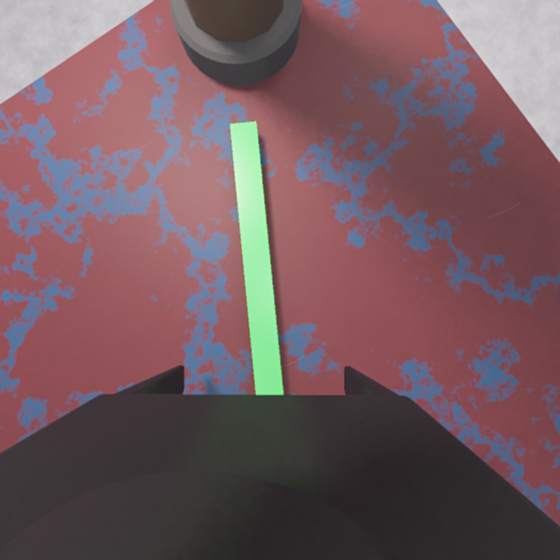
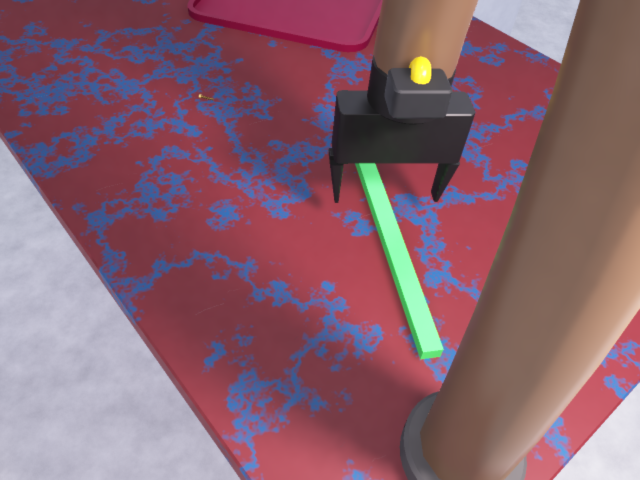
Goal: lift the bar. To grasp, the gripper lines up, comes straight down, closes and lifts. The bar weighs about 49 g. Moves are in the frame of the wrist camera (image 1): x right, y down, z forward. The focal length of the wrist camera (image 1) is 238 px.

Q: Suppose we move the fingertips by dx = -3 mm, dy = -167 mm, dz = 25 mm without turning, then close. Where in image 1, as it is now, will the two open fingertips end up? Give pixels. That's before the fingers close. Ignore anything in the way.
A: (194, 130) and (330, 130)

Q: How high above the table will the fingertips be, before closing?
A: 5 mm

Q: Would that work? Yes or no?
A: Yes
